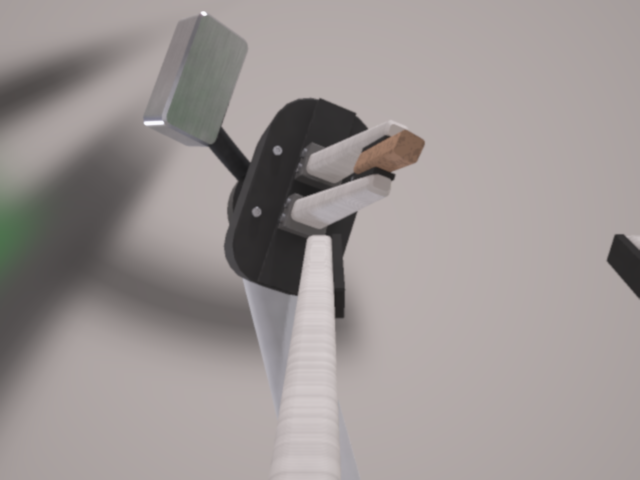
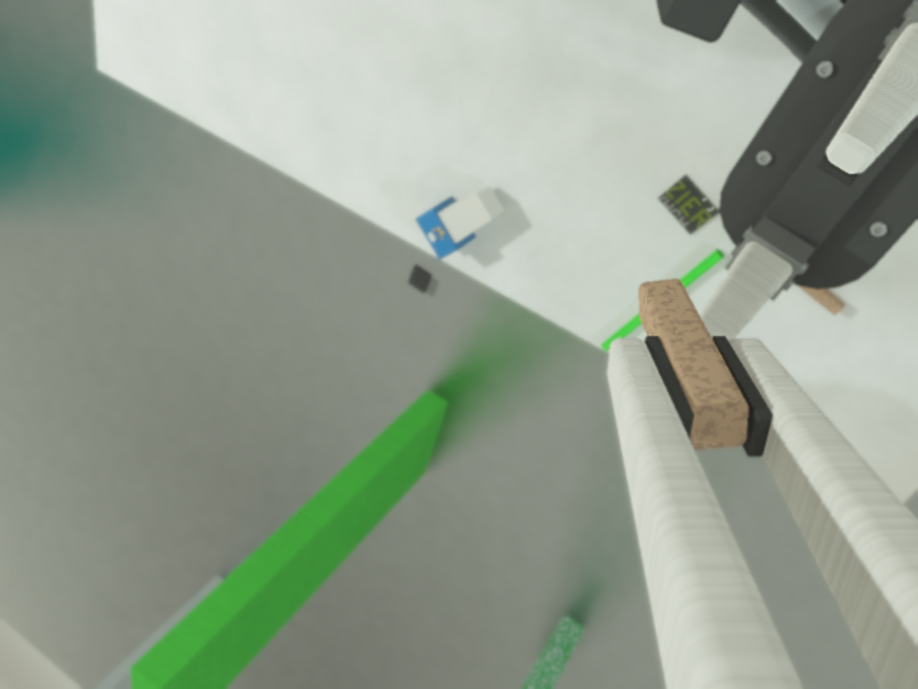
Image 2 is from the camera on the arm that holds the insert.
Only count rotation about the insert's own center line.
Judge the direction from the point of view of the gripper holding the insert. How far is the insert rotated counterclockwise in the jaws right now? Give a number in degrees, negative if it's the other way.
8
